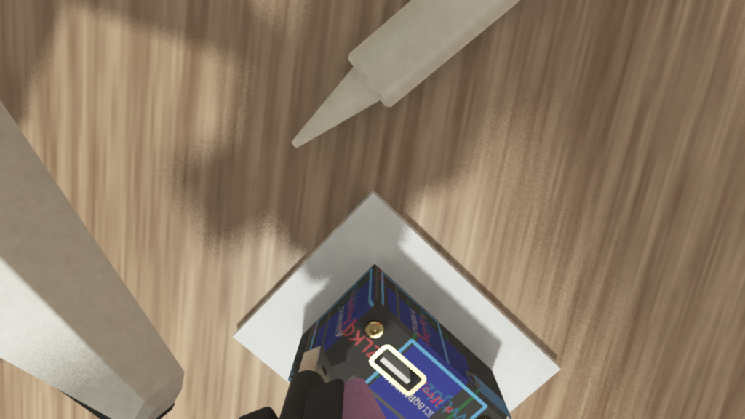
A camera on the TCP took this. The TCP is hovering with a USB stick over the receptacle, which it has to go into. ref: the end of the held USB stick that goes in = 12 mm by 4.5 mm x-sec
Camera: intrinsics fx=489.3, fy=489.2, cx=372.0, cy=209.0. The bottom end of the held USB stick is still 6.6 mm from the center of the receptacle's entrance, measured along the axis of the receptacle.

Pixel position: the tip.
(323, 369)
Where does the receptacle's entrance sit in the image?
(397, 370)
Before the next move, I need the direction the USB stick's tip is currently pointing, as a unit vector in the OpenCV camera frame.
[0.01, -0.24, 0.97]
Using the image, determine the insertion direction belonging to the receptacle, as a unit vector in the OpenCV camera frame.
[0.01, -0.24, 0.97]
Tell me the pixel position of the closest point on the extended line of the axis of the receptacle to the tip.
(398, 385)
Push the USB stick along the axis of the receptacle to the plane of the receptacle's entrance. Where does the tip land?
(326, 355)
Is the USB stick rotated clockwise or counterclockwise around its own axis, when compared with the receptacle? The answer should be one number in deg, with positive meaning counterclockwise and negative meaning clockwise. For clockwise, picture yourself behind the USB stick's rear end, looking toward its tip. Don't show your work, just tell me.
-22
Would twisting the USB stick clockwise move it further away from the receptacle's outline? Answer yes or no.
Yes
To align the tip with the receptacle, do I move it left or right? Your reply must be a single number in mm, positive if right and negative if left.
18.2
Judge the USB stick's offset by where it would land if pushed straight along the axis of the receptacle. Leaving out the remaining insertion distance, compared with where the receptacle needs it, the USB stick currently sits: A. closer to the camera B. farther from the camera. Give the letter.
A
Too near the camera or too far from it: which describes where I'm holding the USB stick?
Too near the camera.
